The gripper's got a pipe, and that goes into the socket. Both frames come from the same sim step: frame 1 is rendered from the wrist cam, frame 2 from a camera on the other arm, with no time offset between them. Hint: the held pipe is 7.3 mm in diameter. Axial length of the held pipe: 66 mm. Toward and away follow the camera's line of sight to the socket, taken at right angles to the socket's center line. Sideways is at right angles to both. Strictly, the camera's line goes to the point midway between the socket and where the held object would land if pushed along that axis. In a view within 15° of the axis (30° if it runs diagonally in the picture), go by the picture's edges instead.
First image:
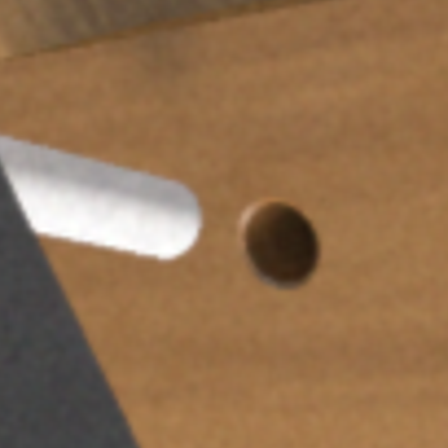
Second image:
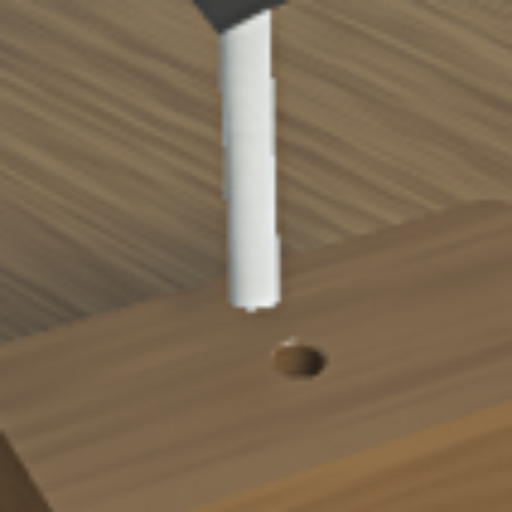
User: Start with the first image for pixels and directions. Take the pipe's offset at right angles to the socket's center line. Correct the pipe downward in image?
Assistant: Yes
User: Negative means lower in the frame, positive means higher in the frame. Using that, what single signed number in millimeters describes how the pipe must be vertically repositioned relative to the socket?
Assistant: -6.3 mm
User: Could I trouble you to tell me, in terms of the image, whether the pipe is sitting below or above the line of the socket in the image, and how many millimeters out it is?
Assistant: Above, 6.3 mm
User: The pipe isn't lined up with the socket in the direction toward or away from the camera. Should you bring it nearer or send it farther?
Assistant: Nearer
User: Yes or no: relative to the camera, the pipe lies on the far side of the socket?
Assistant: Yes
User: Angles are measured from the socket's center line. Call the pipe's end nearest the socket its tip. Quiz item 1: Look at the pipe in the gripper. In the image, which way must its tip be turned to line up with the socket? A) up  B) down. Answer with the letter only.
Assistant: A
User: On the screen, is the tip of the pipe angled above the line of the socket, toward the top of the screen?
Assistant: No
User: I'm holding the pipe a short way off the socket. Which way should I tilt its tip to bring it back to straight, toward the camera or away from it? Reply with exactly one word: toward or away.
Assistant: toward
